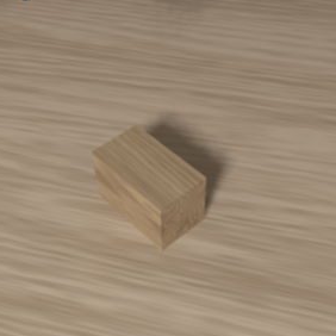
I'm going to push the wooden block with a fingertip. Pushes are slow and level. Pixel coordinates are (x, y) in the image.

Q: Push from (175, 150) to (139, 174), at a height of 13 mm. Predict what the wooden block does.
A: It slides, and turns counterclockwise by about 25° (seen from above).
